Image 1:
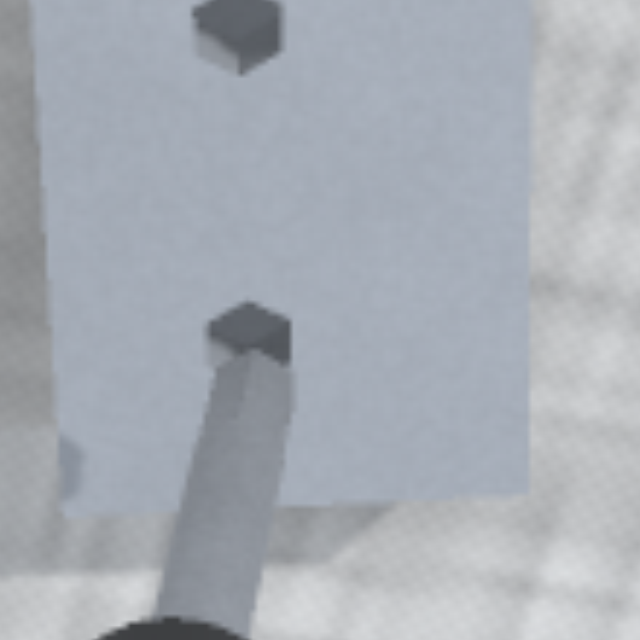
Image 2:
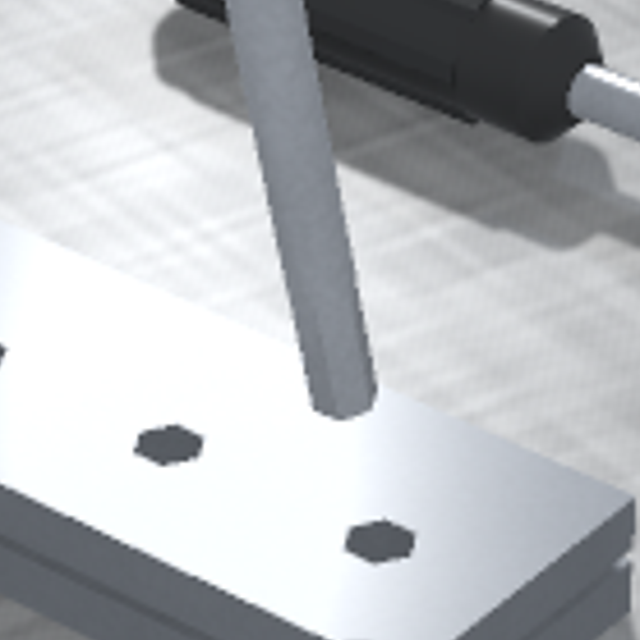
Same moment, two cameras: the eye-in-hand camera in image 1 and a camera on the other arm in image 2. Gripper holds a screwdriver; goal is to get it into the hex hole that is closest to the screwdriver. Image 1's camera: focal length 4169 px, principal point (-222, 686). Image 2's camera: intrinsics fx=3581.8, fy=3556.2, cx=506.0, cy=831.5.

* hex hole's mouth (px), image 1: (248, 343)
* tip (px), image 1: (254, 387)
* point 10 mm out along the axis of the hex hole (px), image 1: (255, 428)
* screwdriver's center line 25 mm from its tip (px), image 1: (210, 583)
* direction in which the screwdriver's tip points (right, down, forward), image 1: [0.19, -0.46, 0.87]
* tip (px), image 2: (346, 403)
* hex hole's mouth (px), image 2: (379, 541)
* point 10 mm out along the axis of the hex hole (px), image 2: (380, 427)
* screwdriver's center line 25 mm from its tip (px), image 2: (284, 101)
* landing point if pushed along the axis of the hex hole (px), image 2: (346, 526)
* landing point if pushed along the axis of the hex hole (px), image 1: (248, 296)
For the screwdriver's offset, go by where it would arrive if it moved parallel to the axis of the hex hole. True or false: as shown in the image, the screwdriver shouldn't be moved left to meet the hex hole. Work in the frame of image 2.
True
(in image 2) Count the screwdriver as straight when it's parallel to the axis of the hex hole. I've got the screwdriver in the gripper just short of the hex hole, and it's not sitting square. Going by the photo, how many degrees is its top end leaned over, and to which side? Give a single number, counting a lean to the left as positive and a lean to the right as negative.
9°
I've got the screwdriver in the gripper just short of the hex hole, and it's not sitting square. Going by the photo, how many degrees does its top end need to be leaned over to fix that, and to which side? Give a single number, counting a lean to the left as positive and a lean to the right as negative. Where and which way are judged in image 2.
-9°
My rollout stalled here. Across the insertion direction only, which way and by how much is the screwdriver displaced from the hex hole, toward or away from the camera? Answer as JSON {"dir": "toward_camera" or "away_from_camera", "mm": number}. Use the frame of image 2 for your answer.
{"dir": "away_from_camera", "mm": 2}
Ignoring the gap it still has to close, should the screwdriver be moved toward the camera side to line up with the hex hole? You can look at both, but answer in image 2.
Yes
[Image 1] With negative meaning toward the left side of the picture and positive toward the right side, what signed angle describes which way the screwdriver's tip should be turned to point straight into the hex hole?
-7°
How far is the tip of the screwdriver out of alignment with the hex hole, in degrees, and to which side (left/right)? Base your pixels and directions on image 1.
7 degrees, right
